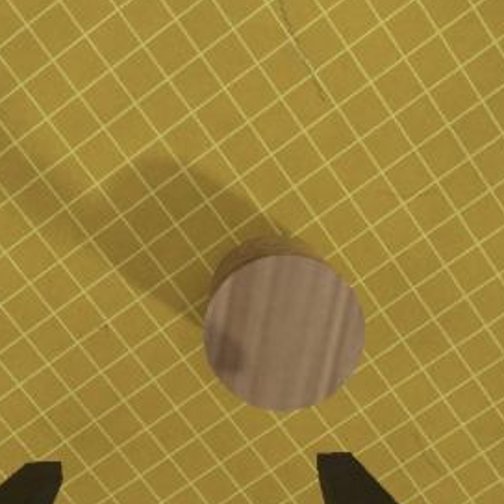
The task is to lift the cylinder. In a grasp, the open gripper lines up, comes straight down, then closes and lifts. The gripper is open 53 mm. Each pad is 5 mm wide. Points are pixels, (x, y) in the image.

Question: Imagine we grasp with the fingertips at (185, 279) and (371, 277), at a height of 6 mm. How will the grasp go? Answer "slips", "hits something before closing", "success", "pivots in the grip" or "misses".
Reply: success
